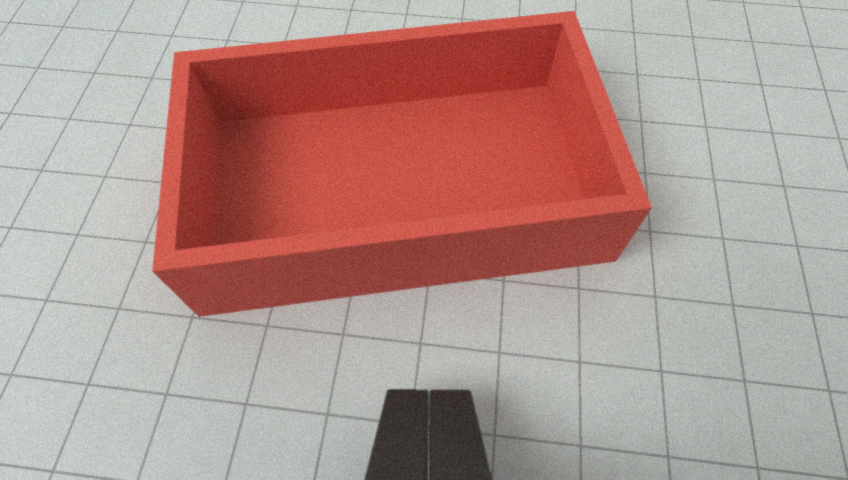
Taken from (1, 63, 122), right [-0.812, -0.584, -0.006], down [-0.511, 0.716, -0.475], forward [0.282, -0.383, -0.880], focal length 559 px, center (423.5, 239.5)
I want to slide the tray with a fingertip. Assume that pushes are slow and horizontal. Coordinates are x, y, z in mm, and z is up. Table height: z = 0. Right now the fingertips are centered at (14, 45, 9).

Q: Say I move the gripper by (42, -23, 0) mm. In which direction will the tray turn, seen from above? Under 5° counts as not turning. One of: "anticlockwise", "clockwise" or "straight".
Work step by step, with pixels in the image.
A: The push goes from (428, 416) to (340, 226).
In the image, it goes mostly up.
The center of mass is at (395, 165).
The push's line passes left of the center of mass.
Pushing up, left of the center of mass, turns it clockwise.
Answer: clockwise

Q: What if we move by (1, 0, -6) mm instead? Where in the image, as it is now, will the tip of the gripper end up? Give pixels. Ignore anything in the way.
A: (424, 418)

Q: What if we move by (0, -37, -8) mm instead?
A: (520, 289)

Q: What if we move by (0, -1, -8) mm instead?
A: (432, 417)

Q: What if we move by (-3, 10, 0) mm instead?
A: (413, 469)
